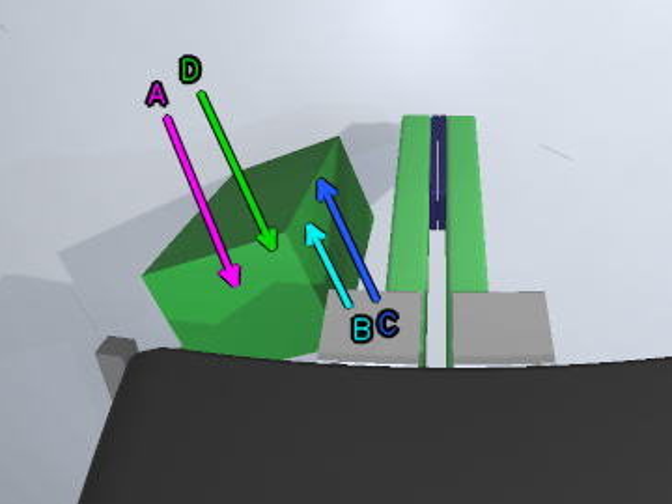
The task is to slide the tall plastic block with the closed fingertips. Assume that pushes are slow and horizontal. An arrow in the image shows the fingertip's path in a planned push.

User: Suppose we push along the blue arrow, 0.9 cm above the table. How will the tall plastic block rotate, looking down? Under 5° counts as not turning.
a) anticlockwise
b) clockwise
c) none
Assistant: a
